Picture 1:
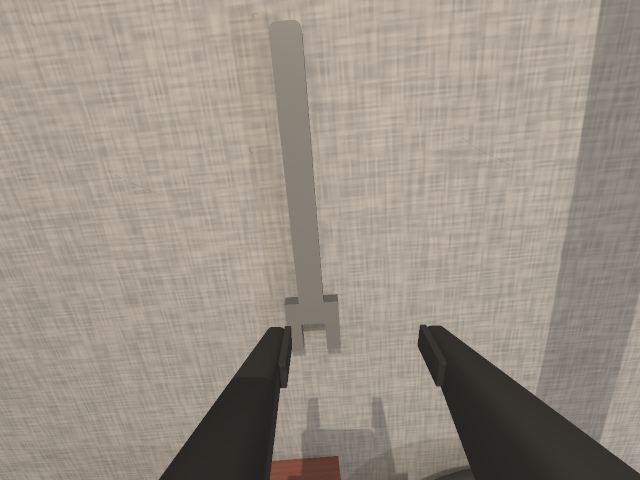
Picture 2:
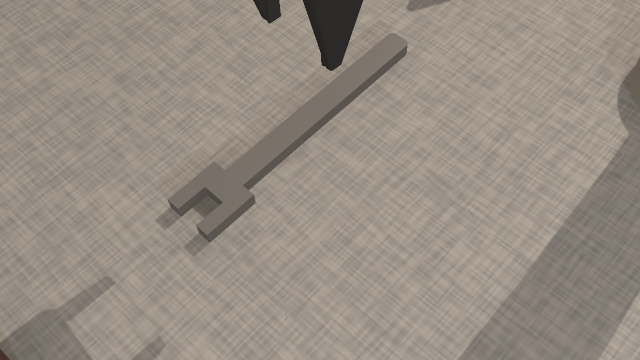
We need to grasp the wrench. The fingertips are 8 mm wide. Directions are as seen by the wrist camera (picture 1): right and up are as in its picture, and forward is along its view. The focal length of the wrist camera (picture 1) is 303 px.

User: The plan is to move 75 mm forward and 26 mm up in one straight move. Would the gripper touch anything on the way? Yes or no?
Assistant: No

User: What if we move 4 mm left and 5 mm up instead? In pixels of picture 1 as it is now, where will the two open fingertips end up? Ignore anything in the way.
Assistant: (277, 319) and (403, 317)

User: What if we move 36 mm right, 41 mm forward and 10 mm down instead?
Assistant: (384, 328) and (471, 327)
